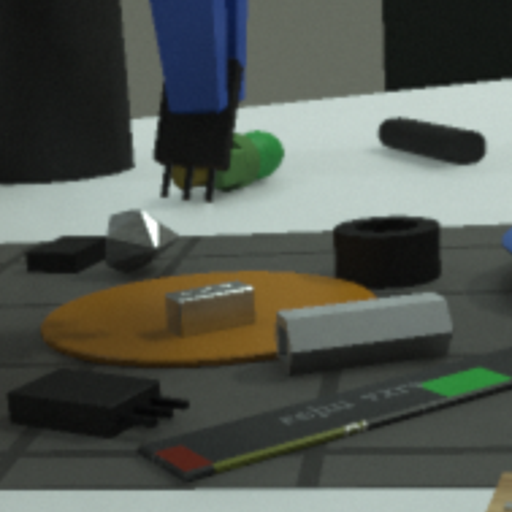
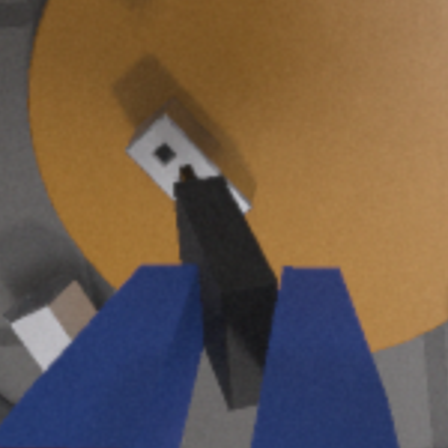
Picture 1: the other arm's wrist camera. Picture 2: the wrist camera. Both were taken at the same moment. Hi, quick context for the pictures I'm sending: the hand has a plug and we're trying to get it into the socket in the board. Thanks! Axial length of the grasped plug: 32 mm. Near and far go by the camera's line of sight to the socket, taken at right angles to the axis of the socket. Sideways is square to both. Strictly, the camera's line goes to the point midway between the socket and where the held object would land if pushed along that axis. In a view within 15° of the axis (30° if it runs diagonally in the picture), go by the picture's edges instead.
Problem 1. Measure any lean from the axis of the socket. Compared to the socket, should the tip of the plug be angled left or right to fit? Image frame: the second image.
Right.
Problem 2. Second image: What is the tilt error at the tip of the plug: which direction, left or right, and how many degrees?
Left, 21°
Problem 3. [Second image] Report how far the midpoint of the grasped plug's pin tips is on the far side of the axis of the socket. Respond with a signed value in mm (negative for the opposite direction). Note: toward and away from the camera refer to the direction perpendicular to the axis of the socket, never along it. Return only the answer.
-5.5
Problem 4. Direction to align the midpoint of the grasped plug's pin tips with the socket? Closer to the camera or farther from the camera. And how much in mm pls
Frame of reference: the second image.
5.5 mm farther
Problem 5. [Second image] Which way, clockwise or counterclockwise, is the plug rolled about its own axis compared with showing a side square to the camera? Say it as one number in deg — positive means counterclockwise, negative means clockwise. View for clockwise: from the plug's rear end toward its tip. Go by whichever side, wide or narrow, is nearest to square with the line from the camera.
-16
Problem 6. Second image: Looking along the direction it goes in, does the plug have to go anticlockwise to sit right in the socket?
Yes
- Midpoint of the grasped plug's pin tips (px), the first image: (186, 199)
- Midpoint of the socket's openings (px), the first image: (209, 290)
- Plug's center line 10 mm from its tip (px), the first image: (192, 155)
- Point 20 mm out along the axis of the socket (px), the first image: (202, 201)
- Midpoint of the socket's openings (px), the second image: (188, 179)
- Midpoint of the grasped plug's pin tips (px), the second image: (188, 205)
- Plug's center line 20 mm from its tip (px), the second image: (226, 290)
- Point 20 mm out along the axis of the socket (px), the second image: (166, 238)
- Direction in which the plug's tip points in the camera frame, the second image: [-0.32, -0.52, 0.79]
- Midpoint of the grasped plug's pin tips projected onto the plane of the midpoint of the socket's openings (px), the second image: (208, 149)
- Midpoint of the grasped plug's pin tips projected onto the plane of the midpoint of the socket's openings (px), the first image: (192, 286)
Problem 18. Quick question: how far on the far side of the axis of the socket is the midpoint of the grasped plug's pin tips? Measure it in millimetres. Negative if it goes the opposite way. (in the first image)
4.3
